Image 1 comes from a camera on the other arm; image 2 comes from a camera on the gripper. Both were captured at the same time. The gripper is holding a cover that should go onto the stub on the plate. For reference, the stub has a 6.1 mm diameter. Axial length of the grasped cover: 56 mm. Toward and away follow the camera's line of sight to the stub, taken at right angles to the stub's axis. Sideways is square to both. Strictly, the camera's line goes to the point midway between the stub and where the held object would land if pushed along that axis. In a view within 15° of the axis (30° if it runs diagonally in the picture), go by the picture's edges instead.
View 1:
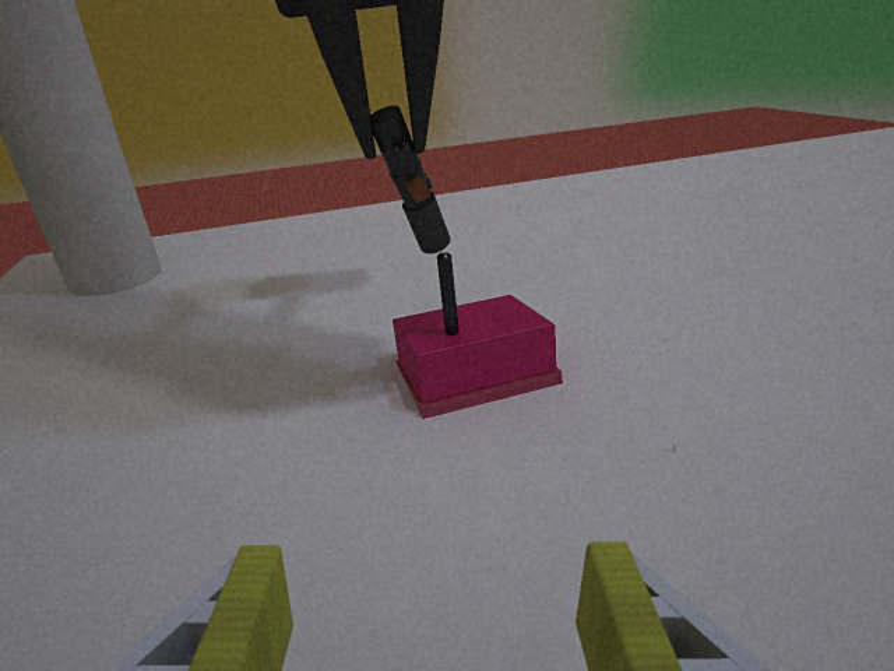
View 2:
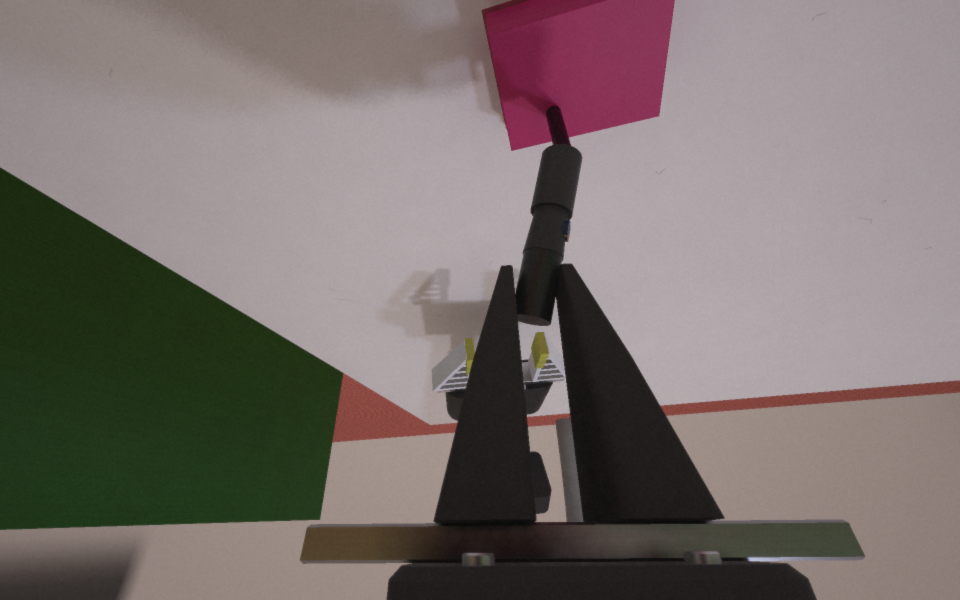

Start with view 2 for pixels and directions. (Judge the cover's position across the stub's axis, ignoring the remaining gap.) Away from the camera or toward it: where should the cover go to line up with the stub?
Away from it
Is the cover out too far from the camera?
No
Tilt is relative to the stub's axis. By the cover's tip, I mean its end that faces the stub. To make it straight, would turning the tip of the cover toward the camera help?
No
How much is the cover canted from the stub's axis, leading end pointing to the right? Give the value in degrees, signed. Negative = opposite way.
+21
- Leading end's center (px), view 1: (435, 243)
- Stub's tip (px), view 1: (443, 253)
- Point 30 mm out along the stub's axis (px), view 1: (435, 176)
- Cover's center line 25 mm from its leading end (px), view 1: (414, 192)
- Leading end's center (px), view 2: (561, 156)
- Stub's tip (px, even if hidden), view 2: (566, 162)
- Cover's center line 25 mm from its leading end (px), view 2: (548, 224)
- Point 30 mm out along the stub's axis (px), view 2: (581, 221)
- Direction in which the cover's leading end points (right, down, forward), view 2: [0.22, -0.94, 0.26]
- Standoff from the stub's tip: 3 mm
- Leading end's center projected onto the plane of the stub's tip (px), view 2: (560, 151)
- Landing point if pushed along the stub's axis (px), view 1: (436, 251)
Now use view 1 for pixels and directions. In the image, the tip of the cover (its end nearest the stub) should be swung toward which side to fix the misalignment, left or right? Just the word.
left
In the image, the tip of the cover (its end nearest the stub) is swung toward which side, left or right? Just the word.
right
